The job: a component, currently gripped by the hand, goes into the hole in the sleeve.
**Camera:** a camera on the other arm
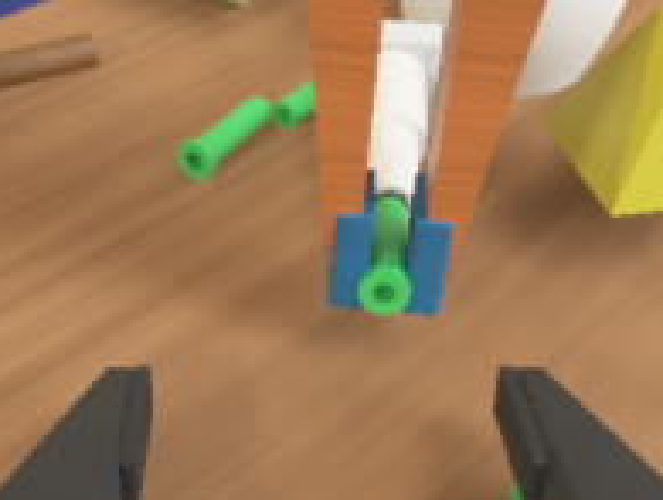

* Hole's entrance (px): (389, 208)
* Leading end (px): (389, 212)
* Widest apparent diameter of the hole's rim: 38 px
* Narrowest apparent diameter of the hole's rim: 31 px
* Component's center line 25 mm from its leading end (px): (384, 284)
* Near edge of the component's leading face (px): (389, 197)
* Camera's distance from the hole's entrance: 21.5 cm
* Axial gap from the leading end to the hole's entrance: 1.7 mm
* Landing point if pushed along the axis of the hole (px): (389, 207)
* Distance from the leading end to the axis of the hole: 0.1 mm
